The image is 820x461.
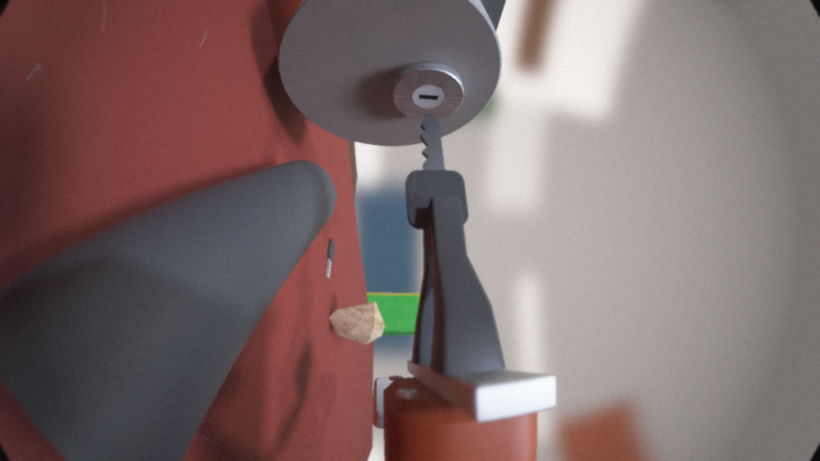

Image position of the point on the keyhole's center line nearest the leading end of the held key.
(430, 119)
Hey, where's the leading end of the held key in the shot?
(427, 114)
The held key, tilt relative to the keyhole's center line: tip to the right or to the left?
Left
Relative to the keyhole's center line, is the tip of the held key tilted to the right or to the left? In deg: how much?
Left, 2°
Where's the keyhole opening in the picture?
(428, 97)
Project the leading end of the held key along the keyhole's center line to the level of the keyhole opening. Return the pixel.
(426, 92)
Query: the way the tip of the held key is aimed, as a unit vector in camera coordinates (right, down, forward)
[-0.06, -0.97, 0.23]
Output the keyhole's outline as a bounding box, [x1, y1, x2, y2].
[418, 94, 438, 100]
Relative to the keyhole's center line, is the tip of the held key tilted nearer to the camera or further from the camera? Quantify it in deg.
Nearer, 10°
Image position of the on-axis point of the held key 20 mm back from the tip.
(432, 157)
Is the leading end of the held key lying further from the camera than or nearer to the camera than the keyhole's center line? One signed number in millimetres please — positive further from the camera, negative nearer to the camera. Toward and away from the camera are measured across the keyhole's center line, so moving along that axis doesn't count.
-2.8
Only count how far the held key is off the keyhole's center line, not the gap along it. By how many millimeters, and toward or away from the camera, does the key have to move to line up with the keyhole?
2.8 mm away from the camera.
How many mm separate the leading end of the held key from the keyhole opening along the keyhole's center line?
14.1 mm
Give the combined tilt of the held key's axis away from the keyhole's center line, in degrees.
10°
